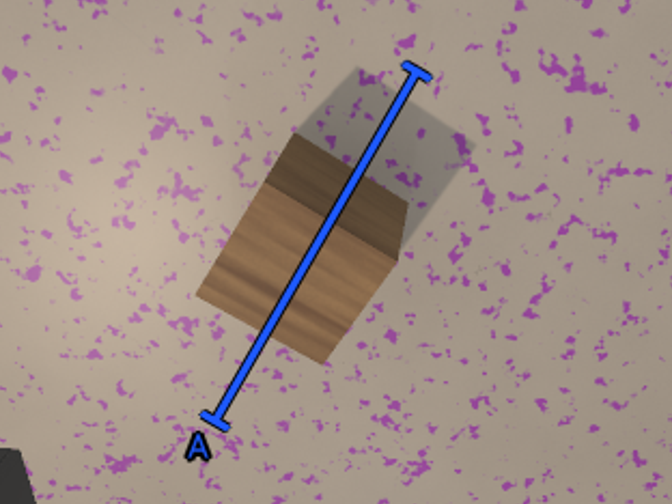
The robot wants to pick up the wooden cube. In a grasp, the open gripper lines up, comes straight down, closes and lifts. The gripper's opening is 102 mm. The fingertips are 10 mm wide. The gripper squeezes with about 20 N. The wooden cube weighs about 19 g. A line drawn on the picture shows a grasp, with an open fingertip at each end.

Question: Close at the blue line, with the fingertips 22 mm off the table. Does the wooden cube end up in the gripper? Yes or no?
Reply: Yes
